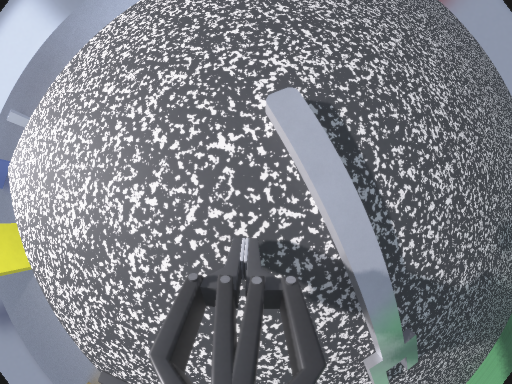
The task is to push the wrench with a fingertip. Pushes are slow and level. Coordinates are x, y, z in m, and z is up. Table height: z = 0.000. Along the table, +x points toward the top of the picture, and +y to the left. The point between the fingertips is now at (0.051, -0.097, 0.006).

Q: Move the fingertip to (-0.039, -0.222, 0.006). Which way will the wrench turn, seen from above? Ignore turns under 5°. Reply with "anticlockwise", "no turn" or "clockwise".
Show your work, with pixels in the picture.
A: The push goes from (246, 247) to (391, 333).
In the picture, it goes mostly right.
The center of mass is at (374, 293).
The push's line passes below the center of mass.
Pushing right, below the center of mass, turns it counterclockwise.
Answer: anticlockwise

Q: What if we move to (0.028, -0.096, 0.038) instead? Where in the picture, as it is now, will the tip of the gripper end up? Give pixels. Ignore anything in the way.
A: (241, 304)
